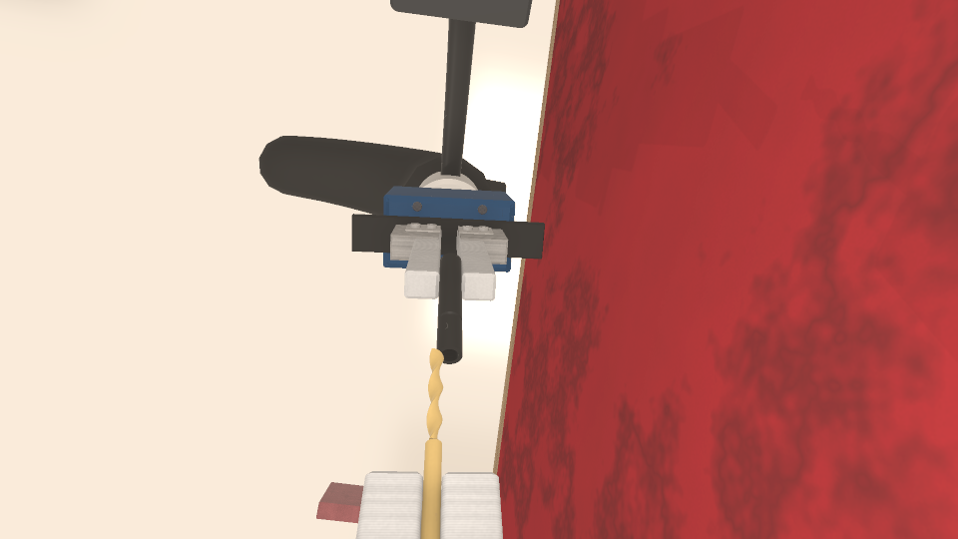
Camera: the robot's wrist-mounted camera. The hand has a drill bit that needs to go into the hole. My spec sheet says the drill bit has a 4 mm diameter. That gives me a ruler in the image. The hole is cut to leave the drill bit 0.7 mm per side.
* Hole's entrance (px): (449, 355)
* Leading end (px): (437, 352)
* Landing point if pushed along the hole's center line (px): (437, 335)
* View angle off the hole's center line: 47.4°
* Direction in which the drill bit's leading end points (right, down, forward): [-0.04, -0.62, 0.79]
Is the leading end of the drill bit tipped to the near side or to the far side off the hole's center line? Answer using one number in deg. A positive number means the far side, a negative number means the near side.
0.0
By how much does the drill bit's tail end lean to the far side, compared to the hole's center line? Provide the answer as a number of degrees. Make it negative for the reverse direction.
0.0
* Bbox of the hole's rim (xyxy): [440, 349, 458, 361]
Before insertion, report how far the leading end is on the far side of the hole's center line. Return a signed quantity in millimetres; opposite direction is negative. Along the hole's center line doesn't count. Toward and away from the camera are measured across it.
-8.6
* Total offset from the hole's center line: 9.3 mm
